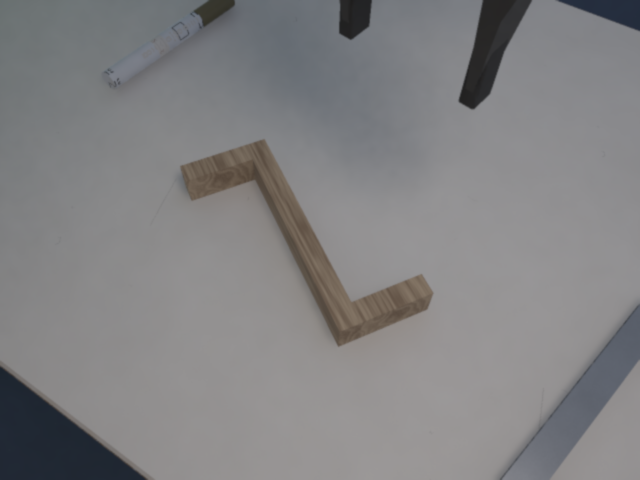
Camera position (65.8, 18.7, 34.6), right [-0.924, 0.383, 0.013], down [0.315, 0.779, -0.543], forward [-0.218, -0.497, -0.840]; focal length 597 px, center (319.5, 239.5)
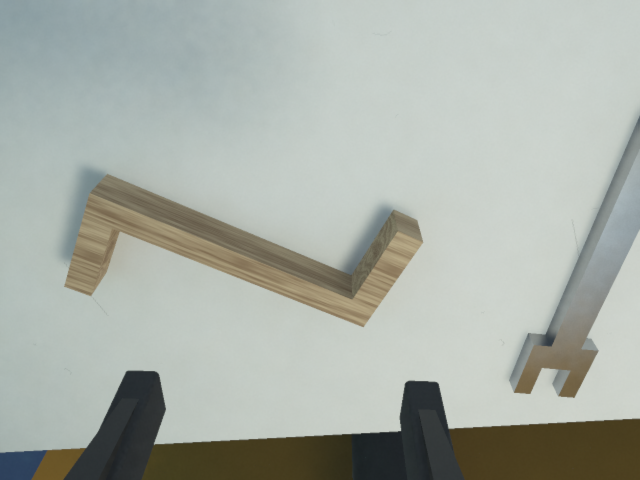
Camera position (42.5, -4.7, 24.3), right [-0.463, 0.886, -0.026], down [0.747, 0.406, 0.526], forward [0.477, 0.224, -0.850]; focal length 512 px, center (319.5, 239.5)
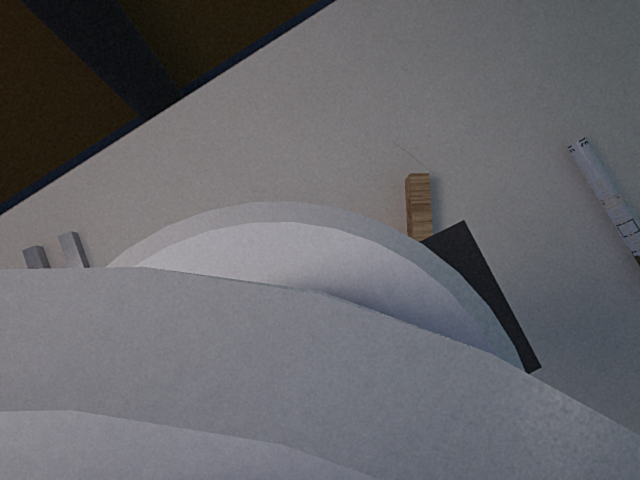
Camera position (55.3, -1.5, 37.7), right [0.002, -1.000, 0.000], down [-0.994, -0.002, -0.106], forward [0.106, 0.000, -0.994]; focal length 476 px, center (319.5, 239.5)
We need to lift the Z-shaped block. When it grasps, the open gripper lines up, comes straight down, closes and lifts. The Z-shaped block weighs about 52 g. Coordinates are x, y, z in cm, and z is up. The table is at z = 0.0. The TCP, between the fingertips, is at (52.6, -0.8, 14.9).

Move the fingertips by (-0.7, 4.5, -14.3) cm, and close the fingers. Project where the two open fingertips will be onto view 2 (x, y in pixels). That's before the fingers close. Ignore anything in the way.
(329, 197) and (452, 201)

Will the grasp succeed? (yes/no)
no

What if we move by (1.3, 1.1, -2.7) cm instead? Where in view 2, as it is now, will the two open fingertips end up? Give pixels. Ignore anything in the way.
(204, 362) and (398, 369)

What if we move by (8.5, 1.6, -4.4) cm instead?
(164, 444) and (314, 450)

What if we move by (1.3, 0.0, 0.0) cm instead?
(148, 418) and (377, 427)
